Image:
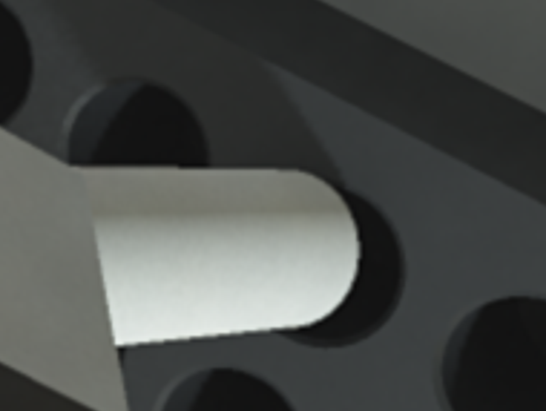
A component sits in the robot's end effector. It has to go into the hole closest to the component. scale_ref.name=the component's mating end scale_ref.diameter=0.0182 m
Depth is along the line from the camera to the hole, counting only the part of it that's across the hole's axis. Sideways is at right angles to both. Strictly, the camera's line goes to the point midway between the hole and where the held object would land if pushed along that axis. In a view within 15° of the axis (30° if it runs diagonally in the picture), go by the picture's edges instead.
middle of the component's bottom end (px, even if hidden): (291, 247)
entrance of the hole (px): (319, 263)
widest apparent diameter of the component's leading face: 139 px
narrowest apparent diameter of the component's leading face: 122 px
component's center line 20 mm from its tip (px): (197, 252)
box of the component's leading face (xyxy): [232, 178, 354, 317]
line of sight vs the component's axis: 30 degrees
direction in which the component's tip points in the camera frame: [0.68, 0.01, 0.73]
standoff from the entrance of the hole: 2.2 mm
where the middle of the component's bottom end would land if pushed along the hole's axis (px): (297, 244)
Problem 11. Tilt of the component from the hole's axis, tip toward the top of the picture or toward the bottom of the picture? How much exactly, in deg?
13 degrees down
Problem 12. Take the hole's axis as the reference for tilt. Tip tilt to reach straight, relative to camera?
6° away from the camera.
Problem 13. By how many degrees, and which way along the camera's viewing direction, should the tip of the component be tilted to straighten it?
6° away from the camera
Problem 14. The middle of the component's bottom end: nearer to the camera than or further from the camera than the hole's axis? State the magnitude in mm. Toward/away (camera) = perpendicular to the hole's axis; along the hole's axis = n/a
1.0 mm further
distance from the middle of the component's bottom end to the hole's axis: 3.4 mm
